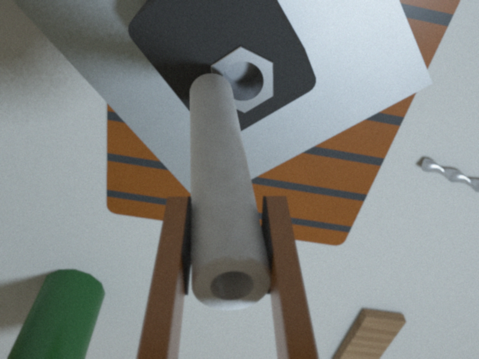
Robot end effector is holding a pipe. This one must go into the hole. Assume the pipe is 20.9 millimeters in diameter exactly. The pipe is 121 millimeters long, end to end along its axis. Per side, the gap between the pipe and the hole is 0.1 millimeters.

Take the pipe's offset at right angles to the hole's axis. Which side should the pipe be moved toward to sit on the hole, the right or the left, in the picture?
right
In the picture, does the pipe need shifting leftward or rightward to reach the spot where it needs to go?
It needs shifting rightward.
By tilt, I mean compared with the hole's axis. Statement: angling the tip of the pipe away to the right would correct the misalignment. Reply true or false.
true
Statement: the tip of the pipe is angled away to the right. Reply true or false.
false
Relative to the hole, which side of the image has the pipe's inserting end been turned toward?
Left
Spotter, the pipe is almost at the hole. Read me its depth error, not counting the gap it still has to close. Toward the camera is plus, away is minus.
-3 mm
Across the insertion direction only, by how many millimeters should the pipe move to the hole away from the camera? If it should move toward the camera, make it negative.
-3 mm
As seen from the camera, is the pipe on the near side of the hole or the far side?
far
